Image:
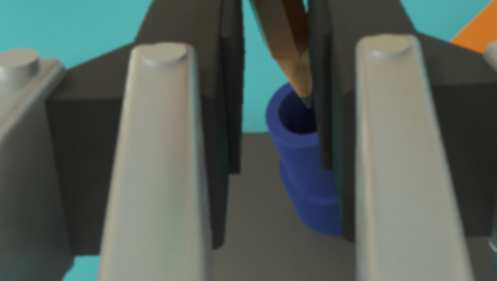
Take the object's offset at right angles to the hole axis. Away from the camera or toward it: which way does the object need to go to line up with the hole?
away
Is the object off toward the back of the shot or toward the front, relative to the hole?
Toward the front
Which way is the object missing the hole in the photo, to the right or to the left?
It's missing it to the right.
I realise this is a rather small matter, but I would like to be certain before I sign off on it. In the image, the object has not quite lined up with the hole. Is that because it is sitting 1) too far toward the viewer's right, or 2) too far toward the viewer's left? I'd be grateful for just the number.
1
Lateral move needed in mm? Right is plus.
-0.8 mm
